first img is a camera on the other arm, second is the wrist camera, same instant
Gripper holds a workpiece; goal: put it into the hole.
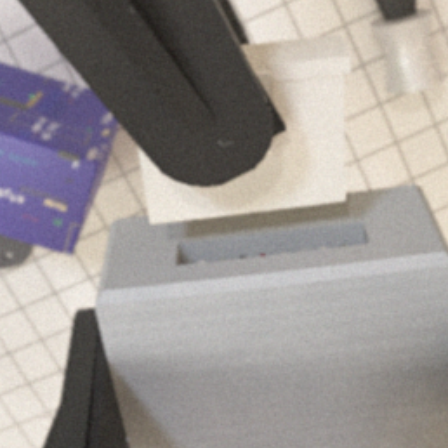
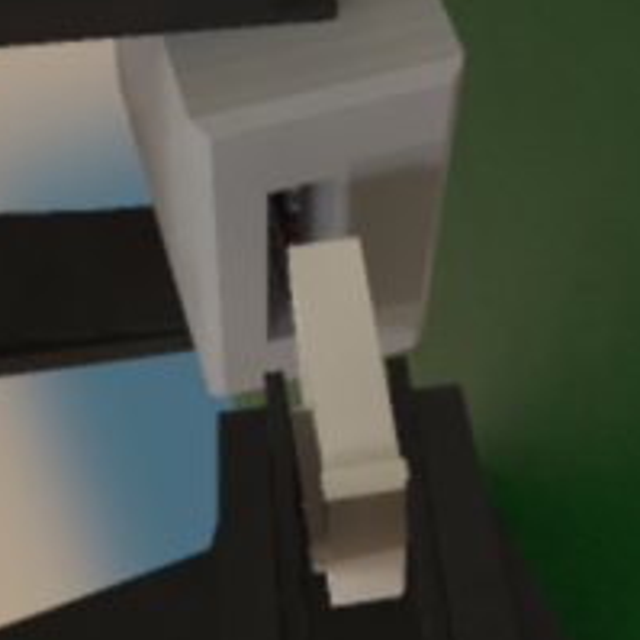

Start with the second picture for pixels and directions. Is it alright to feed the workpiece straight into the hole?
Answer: Not yet. Swing the workpiece's rear end 8° to the right, pivoting on its leading end. Roll it 3° clockwise, as seen from its rear end. Shift the workpiece 0.8 mm to the left and 2.3 mm away from the viewer. Then push it straight in.
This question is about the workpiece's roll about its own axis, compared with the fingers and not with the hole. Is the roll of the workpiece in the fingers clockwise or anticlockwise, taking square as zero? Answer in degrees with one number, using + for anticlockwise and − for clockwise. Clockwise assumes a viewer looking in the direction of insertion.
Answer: -2
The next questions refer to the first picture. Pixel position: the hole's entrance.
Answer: (271, 243)
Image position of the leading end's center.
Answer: (246, 202)
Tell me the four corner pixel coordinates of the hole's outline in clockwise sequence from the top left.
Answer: (177, 243), (363, 221), (370, 243), (175, 265)
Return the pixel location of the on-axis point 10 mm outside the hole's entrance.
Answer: (263, 170)
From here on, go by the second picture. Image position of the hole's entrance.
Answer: (299, 265)
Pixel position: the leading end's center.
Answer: (326, 312)
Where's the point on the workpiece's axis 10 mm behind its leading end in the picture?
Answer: (347, 433)
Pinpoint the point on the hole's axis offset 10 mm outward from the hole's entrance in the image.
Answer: (337, 375)
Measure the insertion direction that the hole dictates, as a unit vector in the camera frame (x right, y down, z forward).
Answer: [-0.28, -0.79, 0.55]
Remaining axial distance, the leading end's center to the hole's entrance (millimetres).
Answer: 5.9 mm
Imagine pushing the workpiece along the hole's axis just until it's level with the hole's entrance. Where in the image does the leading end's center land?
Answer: (304, 248)
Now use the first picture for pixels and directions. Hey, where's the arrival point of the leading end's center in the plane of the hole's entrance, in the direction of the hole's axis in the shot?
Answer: (251, 244)
